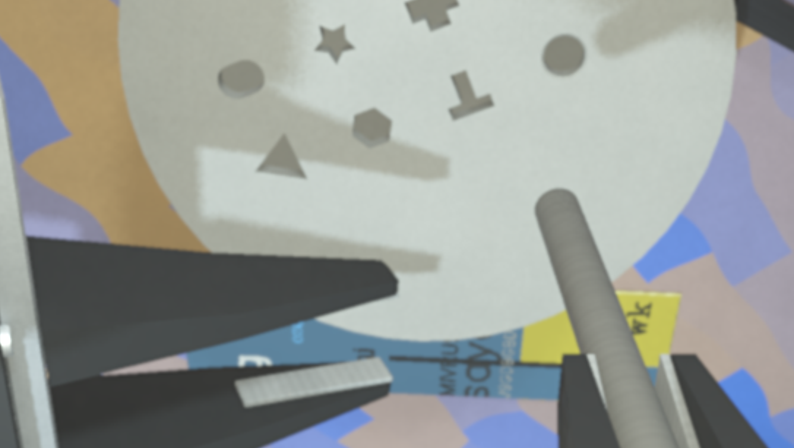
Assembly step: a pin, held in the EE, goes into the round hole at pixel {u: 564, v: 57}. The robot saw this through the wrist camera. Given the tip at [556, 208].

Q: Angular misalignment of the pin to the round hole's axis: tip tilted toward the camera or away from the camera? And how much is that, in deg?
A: toward, 3°
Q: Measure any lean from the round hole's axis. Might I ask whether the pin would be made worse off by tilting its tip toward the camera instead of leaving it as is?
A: Yes
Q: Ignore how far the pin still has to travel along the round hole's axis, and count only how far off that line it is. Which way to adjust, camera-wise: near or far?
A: Near.
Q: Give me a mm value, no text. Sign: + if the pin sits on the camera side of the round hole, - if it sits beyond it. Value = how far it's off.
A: -5
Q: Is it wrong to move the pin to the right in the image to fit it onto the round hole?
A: No
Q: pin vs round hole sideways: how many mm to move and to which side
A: 7 mm, right
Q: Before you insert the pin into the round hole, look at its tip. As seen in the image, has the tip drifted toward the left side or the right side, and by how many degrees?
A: The left side, 5 degrees
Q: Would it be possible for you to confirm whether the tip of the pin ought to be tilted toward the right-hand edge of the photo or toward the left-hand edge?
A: It ought to be tilted toward the right-hand edge.
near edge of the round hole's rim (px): [560, 36]
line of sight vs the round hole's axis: 19°
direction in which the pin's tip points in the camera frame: [-0.07, -0.59, 0.80]
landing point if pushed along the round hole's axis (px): [536, 86]
